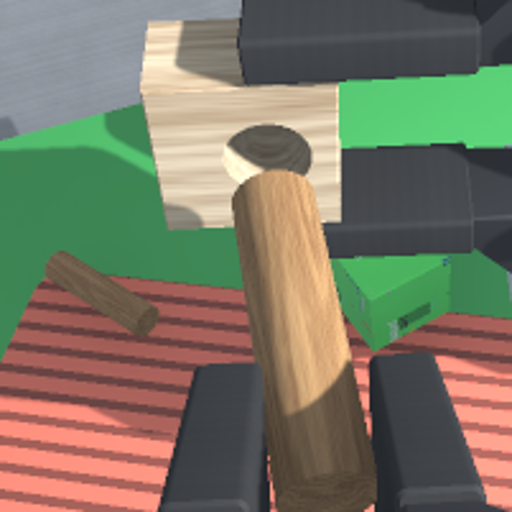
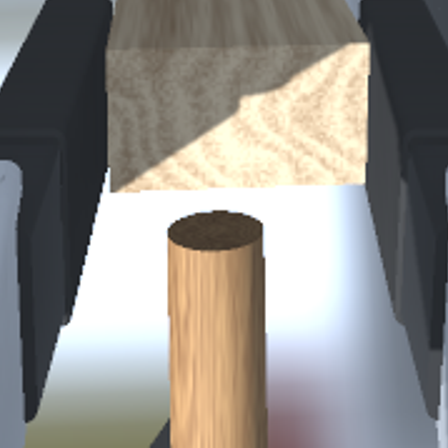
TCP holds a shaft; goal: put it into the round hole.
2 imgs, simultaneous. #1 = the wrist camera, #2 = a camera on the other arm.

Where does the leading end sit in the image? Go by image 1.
(273, 200)

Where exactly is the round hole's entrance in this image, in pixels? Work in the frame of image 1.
(267, 158)

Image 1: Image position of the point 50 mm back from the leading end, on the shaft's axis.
(322, 466)

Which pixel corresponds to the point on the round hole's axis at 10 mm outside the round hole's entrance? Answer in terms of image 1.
(268, 198)

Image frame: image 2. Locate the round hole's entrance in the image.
(228, 146)

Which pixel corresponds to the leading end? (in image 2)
(215, 229)

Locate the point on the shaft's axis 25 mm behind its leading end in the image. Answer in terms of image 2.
(218, 400)

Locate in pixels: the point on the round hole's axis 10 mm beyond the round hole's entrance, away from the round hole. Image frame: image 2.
(227, 211)

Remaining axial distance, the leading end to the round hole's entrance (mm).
12.2 mm

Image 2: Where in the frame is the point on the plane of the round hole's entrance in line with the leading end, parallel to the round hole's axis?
(215, 149)

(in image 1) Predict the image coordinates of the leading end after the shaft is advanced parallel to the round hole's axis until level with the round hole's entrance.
(272, 150)

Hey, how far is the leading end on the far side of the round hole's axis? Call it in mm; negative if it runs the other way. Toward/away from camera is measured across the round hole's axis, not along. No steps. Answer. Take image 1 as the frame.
-1.9

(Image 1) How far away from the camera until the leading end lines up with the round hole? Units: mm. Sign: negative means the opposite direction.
1.9

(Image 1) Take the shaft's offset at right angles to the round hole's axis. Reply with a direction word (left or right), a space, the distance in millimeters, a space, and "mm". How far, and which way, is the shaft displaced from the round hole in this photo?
right 0.8 mm

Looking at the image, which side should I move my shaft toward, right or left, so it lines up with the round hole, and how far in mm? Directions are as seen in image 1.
Left, 0.8 mm

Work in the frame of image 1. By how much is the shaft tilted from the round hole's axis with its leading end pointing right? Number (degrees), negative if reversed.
-7

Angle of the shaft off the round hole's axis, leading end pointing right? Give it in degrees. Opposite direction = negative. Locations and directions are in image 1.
-7

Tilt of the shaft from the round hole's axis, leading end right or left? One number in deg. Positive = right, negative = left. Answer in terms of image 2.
-1
